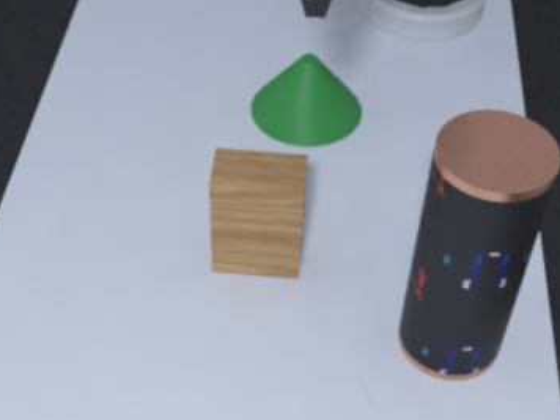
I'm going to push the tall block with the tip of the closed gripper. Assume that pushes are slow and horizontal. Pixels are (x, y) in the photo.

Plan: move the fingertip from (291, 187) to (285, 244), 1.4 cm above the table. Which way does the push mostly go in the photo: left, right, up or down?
down

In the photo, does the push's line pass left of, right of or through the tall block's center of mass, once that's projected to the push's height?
Right of it

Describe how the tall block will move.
It slides, and turns clockwise by about 30° (seen from above).
